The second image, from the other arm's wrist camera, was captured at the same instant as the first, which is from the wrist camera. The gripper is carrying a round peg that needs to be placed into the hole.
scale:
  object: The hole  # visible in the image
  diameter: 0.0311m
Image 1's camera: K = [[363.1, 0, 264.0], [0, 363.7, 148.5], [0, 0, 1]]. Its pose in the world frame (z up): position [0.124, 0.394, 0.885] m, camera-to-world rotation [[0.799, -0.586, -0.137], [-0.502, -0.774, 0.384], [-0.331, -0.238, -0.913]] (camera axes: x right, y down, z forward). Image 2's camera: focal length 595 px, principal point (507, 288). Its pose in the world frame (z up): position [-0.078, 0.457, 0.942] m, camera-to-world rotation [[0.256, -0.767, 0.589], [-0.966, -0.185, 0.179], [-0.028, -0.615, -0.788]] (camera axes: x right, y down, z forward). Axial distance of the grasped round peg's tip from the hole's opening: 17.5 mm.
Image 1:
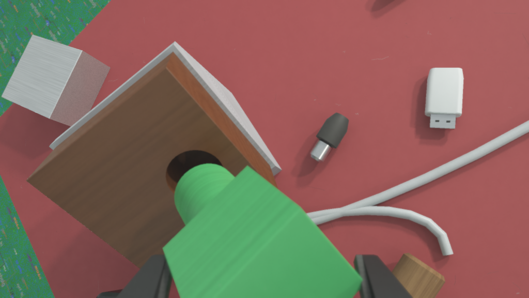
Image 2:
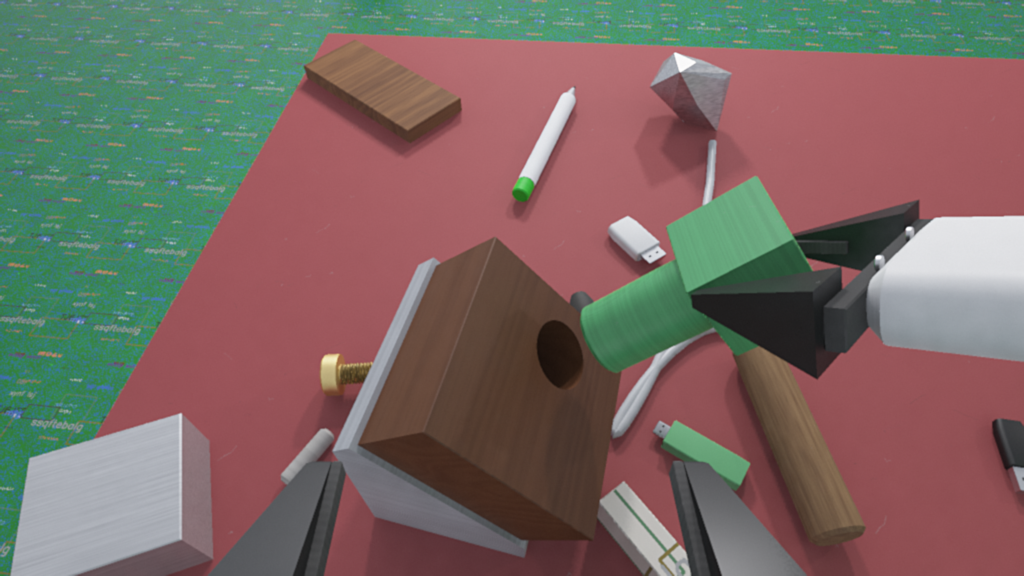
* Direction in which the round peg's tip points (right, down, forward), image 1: [-0.42, -0.26, 0.87]
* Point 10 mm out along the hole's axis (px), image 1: (195, 186)
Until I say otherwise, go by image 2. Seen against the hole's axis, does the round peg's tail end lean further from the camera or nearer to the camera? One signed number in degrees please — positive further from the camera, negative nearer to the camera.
14.8
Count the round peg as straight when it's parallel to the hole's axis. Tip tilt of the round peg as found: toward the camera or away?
As found, the tip is tilted 14.8° toward the camera.
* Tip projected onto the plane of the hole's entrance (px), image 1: (205, 175)
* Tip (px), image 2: (597, 341)
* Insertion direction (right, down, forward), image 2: [-0.70, 0.28, 0.66]
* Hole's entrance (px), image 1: (195, 176)
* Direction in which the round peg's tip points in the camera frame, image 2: [-0.78, 0.46, 0.42]
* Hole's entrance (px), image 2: (560, 354)
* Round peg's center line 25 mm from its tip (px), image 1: (221, 213)
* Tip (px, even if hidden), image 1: (205, 192)
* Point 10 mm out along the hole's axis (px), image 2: (578, 349)
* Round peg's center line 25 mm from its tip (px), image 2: (649, 315)
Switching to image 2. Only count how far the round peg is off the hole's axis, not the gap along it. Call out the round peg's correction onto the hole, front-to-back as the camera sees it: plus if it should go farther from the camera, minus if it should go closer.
-4.7 mm
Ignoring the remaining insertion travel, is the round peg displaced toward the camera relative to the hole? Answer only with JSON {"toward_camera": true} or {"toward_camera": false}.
{"toward_camera": false}
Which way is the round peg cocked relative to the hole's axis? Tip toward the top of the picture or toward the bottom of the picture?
Down
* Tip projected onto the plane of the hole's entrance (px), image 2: (566, 349)
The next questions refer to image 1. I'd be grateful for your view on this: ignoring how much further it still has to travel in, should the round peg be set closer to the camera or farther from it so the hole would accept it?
farther
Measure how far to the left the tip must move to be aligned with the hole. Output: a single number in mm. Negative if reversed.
4.9
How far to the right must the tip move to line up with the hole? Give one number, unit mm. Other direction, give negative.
-4.9
